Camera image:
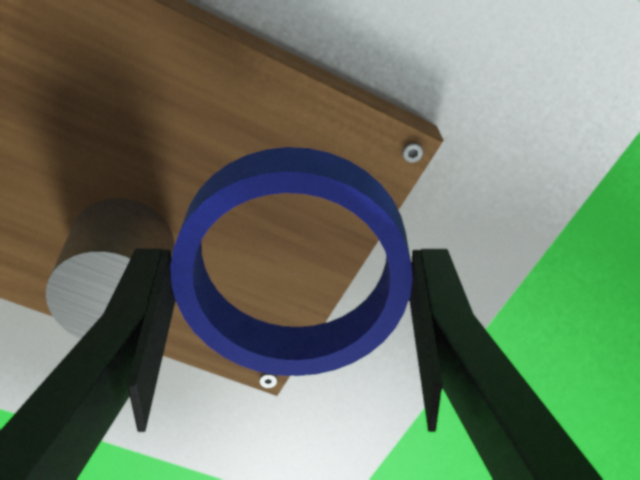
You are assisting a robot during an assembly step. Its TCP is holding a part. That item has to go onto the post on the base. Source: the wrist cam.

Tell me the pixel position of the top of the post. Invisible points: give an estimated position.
[104, 300]
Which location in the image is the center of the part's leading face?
[294, 251]
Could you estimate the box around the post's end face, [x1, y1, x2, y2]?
[46, 251, 162, 345]
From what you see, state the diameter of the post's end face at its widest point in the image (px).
118 px
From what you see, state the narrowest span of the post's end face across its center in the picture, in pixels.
92 px
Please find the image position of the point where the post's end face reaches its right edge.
[162, 308]
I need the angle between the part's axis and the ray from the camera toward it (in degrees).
31°
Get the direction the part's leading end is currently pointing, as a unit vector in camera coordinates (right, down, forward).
[0.02, -0.49, 0.87]
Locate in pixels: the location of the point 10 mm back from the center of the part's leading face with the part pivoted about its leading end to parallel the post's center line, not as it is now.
[295, 279]
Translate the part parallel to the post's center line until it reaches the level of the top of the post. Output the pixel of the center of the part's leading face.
[292, 227]
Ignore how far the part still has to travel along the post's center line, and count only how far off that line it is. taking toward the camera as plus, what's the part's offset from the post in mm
+25 mm
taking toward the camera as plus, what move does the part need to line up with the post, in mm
-25 mm
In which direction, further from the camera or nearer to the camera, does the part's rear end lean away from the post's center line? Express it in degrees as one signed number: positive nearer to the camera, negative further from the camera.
1
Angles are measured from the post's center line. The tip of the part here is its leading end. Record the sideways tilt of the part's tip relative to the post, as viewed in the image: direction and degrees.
Right, 4°
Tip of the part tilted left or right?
Right
